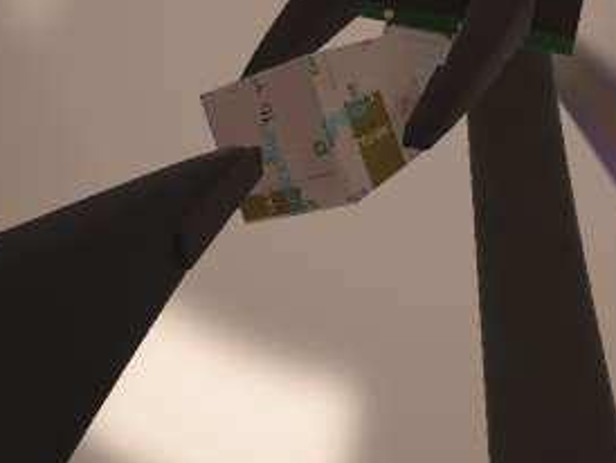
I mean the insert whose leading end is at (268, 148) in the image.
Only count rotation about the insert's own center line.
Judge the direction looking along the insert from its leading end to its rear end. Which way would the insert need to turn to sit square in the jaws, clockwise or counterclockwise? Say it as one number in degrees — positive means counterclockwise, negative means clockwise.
-29.8
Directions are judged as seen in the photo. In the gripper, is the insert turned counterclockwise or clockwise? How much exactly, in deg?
29.8° counterclockwise
